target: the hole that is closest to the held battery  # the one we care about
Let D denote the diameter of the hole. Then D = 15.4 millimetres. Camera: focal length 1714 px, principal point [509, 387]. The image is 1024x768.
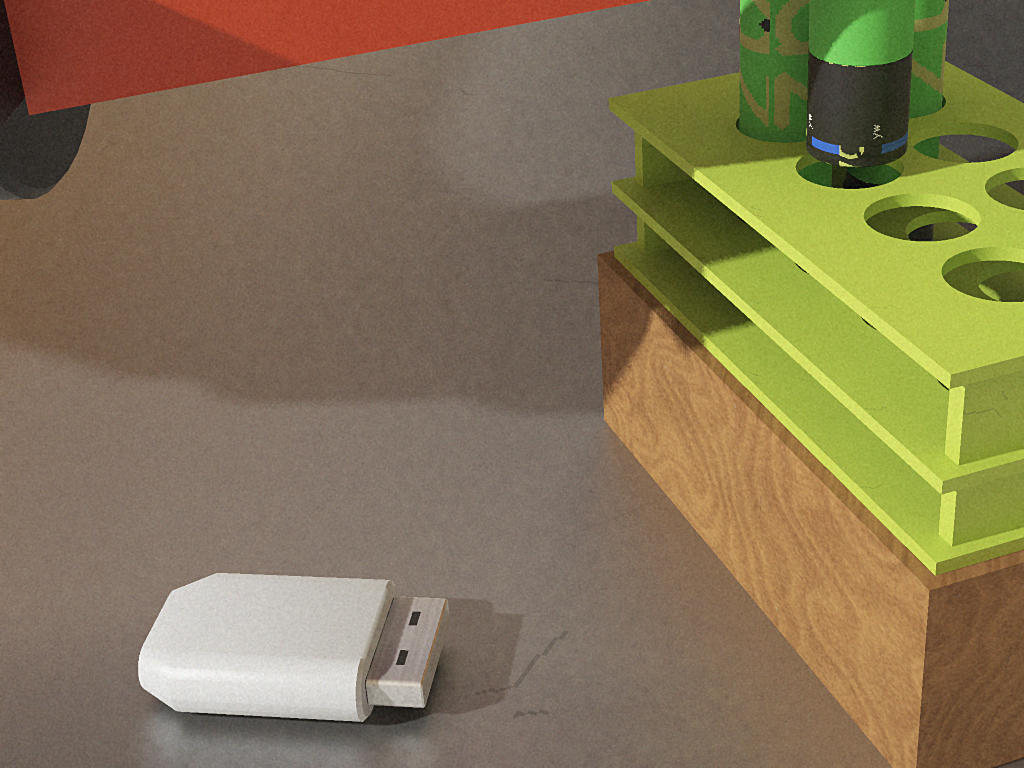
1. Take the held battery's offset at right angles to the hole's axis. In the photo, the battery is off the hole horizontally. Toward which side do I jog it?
The left side
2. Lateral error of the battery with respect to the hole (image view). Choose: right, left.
Right
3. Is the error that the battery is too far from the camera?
Yes
